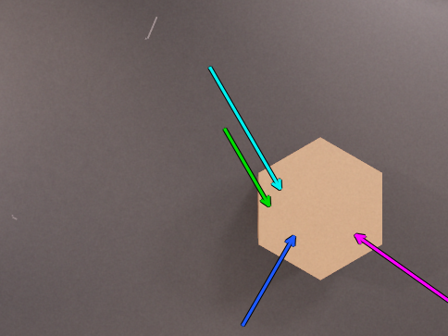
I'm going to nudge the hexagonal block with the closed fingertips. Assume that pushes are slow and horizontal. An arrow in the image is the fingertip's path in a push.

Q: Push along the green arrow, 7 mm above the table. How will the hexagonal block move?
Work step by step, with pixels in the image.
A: The push goes from [225, 129] to [268, 205].
In the image, it goes mostly down.
The center of mass is at [314, 207].
The push's line passes left of the center of mass.
Pushing down, left of the center of mass, turns it counterclockwise.
Answer: It slides, and turns counterclockwise by about 35° (seen from above).
